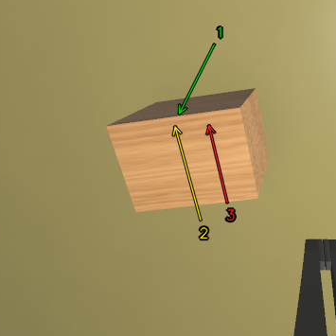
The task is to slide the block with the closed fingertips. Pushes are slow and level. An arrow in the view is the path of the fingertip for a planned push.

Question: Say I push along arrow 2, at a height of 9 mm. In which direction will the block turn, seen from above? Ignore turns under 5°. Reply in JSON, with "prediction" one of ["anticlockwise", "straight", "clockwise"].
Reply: {"prediction": "clockwise"}
